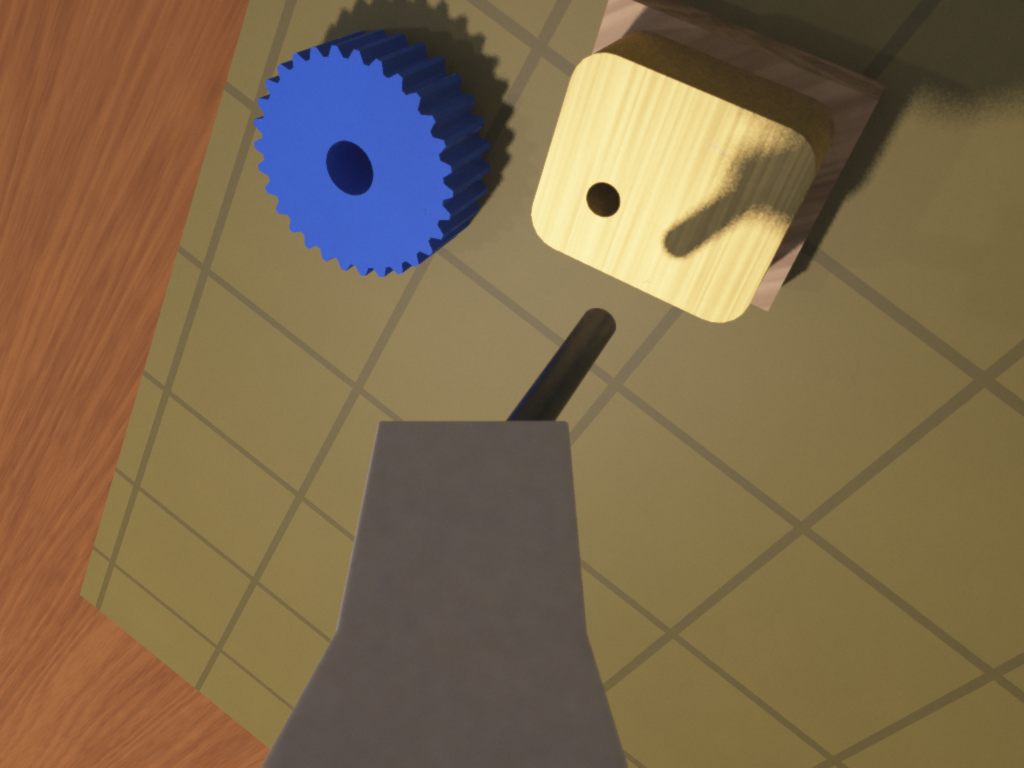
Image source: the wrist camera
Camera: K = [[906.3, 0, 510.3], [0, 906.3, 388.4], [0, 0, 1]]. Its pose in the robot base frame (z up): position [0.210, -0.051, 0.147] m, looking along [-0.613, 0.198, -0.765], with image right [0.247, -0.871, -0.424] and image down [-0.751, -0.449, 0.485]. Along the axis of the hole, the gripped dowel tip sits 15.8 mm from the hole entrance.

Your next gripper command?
Swing the gripped dowel's rear end 5° up in the image, pivoting on its leading end. Move the gripped dowel 6.1 mm left and 12.6 mm up in the image. Then slide it straight in.
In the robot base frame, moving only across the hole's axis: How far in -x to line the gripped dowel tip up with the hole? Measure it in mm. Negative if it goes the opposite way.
-10.4
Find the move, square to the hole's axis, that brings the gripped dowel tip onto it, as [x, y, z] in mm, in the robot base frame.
[10.4, 9.3, 0.0]
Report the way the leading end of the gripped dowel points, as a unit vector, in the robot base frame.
[0.08, 0.02, -1.00]
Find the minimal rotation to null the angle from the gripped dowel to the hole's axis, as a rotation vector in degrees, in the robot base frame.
[-1, 5, 0]
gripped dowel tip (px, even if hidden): [600, 321]
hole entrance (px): [603, 199]
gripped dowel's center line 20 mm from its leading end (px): [547, 397]
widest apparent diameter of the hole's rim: 37 px
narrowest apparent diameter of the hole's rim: 33 px
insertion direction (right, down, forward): [0.42, -0.49, 0.76]
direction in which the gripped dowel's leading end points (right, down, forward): [0.42, -0.56, 0.72]
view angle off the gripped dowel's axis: 38°
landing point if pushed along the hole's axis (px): [634, 279]
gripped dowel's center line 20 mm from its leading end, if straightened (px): [547, 386]
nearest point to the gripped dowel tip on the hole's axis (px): [565, 235]
